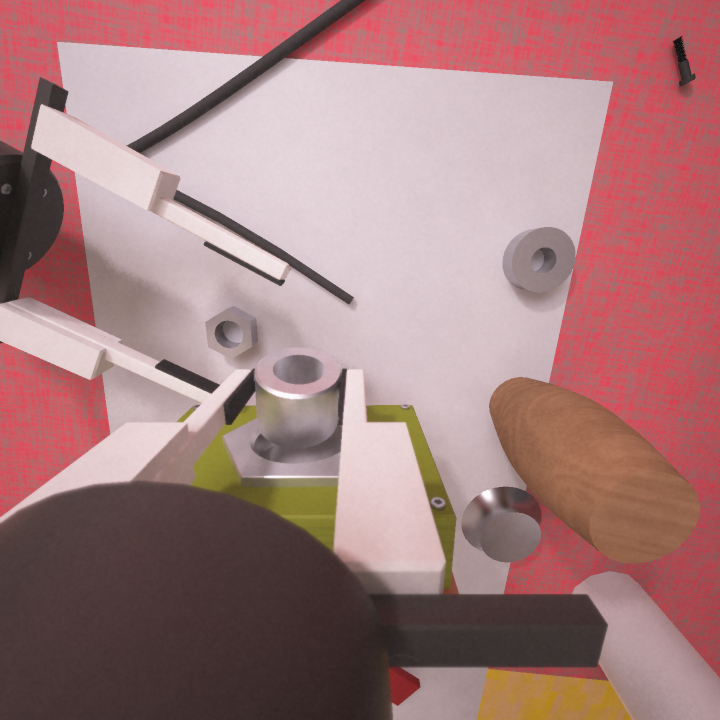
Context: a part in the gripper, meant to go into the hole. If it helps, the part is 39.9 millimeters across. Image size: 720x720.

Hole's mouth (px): (301, 435)
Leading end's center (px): (298, 418)
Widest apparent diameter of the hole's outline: 94 px
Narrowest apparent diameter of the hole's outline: 45 px
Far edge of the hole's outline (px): (300, 415)
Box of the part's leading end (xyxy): [257, 393, 337, 448]
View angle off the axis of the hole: 62°
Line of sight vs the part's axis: 47°
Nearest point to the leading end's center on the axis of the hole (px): (301, 423)
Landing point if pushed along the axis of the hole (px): (298, 429)

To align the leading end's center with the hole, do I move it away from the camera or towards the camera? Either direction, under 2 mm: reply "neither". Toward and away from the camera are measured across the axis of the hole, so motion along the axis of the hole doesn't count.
Towards

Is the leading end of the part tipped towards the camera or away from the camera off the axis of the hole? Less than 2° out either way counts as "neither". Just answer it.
Away
